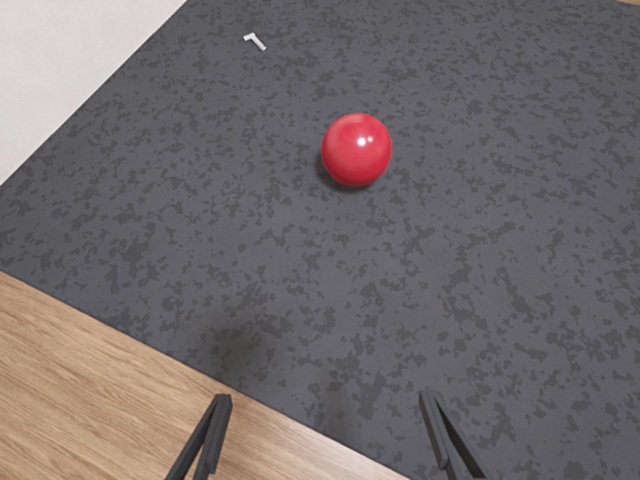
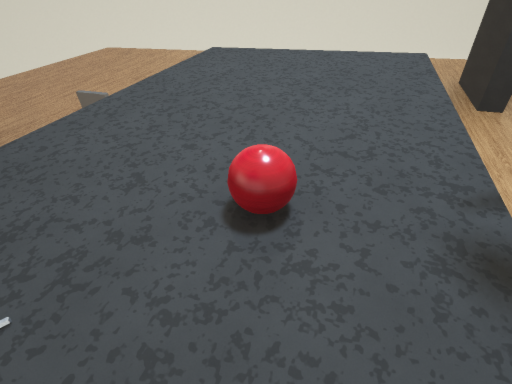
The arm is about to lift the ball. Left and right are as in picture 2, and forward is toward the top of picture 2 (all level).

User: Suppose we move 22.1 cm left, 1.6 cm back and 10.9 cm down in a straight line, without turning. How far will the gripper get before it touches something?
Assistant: About 18.7 cm
